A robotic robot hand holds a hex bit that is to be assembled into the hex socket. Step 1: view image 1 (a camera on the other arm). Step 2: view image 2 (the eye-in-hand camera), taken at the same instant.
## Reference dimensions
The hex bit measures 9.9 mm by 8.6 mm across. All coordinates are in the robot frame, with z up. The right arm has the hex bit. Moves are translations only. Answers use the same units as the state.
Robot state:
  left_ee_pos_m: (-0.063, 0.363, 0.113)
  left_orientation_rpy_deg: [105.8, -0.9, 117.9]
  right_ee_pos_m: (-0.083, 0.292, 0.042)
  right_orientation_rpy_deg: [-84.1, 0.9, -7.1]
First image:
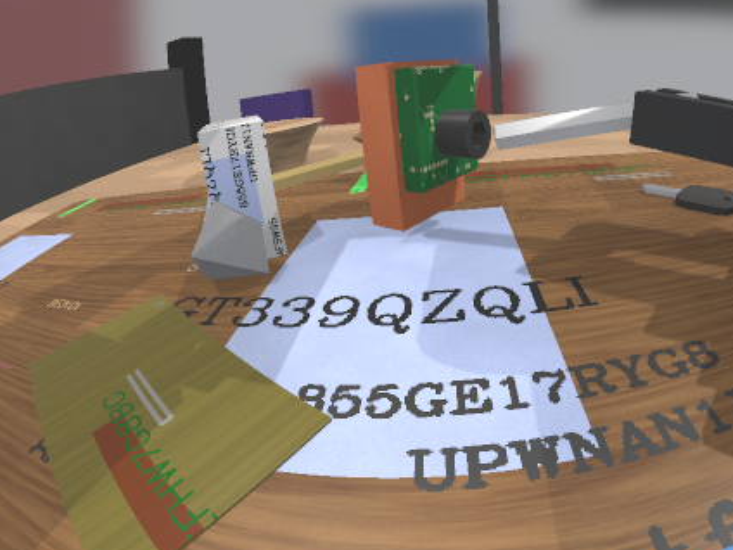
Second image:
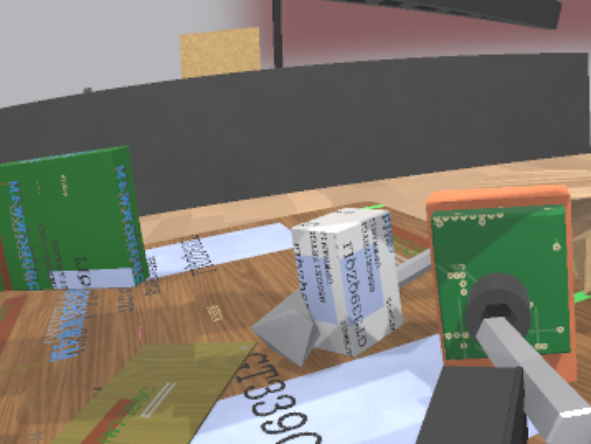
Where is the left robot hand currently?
(-0.063, 0.363, 0.113)
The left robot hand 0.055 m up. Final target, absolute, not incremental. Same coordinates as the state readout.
(-0.063, 0.363, 0.168)
